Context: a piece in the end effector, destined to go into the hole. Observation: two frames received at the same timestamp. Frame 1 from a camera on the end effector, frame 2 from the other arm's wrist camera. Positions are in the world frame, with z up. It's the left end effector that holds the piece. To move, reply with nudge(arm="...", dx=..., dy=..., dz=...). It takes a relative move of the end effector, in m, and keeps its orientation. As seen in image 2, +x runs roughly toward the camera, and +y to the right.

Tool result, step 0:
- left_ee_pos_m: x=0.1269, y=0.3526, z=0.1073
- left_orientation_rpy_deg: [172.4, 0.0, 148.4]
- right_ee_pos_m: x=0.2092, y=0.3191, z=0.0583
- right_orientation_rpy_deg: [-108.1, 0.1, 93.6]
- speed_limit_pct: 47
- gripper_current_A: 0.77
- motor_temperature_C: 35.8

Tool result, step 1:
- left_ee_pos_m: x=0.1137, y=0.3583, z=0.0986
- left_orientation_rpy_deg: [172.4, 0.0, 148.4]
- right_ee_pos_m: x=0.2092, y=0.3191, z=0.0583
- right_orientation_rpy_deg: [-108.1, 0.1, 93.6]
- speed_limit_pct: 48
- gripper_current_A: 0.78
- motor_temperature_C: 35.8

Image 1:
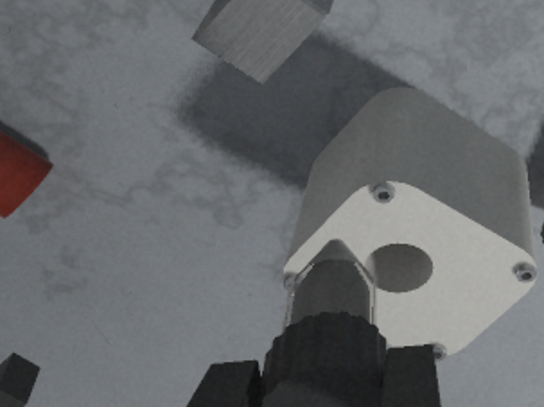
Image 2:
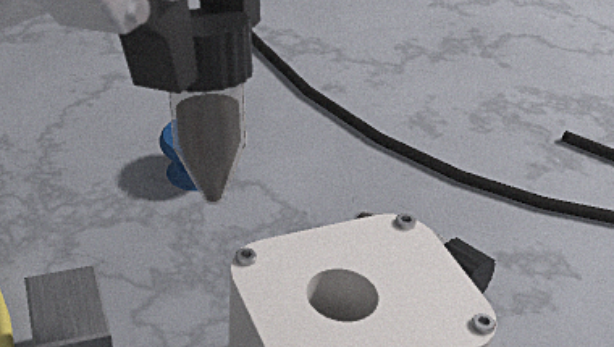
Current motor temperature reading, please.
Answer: 35.8 C
